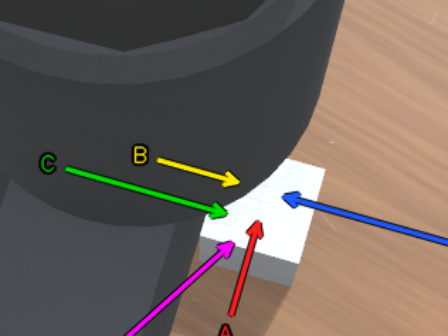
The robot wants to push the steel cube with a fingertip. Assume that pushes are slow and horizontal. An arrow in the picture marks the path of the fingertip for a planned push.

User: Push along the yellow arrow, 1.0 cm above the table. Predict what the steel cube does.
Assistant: It slides, and turns clockwise by about 10° (seen from above).

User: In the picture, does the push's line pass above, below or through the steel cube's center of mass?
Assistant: Above it

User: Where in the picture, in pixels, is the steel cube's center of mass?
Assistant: [260, 216]

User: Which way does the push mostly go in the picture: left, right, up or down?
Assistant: right

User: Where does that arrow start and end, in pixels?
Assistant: From [159, 160] to [237, 182]
